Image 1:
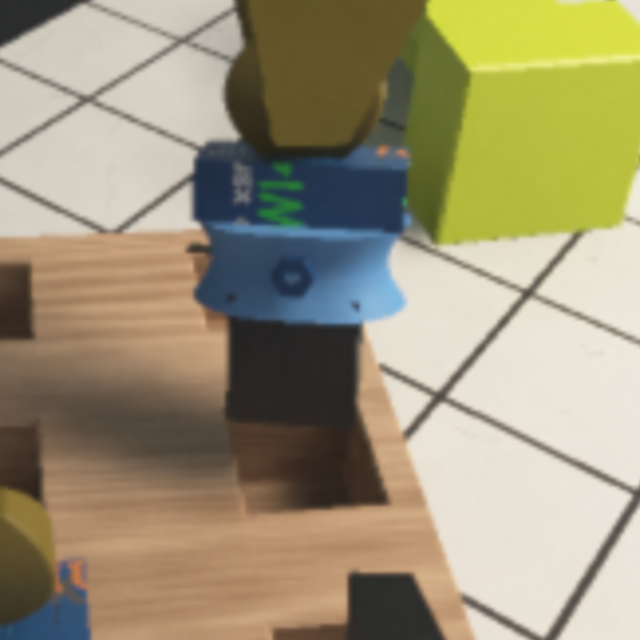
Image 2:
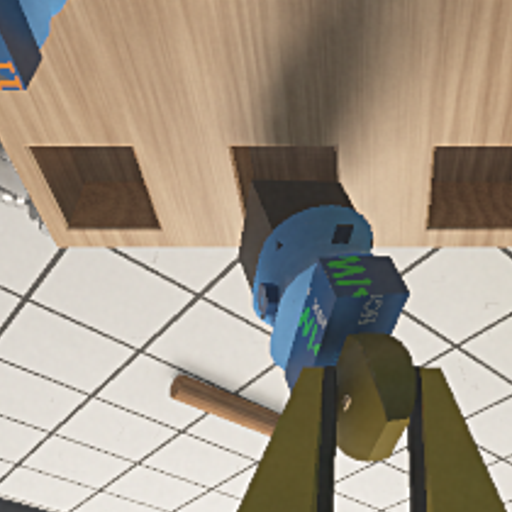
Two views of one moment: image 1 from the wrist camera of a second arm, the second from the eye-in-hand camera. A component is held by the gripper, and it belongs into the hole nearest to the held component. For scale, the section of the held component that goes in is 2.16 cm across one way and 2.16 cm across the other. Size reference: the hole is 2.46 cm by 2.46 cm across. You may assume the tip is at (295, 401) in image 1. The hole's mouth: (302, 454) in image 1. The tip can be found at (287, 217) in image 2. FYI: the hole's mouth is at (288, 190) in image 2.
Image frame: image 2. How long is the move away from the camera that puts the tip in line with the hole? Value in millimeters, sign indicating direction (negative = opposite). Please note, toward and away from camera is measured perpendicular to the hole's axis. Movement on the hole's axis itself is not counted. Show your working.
Image 2: tip at (287, 217), hole at (288, 190)
Image 1: tip at (295, 401), hole at (302, 454)
Let g be the gap along the axis, d the offset away from image 2's camera, and s the offset to the right in image 2
s ≈ 0.2 mm
In image 2 it looks 6.0 mm out along the axis: 0.63 g + 0.77 d = 6.0
In image 1 it looks -2.4 mm across the axis (right is positive): 0.99 d - 0.1 s = -2.4
Solving: g = 12.5 mm, d = -2.4 mm
=> 2.4
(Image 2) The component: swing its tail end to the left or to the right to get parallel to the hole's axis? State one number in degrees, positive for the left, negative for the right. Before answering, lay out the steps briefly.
Tip at (287, 217)
50 mm back along its center line: (359, 378)
If it were straight, that would be at (268, 390)
The difference has a component of 89.2 px to the right
At about 5.06 px/mm, that's 89.2 / 5.06 = 17.6 mm
Its tail end leans asin(17.6 / 50) = 21° that way, so its tip points to the left
=> 21
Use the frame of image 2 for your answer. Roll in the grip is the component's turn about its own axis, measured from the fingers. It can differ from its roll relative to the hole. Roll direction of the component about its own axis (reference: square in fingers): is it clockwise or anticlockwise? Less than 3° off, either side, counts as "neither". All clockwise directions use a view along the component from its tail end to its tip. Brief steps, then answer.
Across its tip, its midline runs from (245, 217) to (326, 217)
Square in the fingers, that would run from (245, 227) to (327, 206)
So it's rolled about 18° clockwise
=> clockwise
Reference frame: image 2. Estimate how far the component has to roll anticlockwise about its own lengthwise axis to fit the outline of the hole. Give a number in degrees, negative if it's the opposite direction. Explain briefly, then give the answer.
Across its tip, its midline runs from (245, 217) to (326, 217)
Matched to the hole, that would run from (245, 227) to (327, 206)
So it's rolled about 18° clockwise
=> 18
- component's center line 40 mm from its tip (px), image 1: (302, 179)
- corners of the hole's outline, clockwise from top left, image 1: (224, 410), (354, 402), (386, 501), (246, 512)
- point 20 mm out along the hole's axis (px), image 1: (313, 372)
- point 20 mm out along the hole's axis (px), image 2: (282, 246)
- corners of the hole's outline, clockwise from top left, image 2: (231, 148), (335, 148), (339, 228), (247, 228)
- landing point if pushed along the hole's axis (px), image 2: (290, 183)
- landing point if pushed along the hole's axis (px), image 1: (289, 452)
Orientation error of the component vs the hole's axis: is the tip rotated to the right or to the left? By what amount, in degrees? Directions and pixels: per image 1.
right, 5°
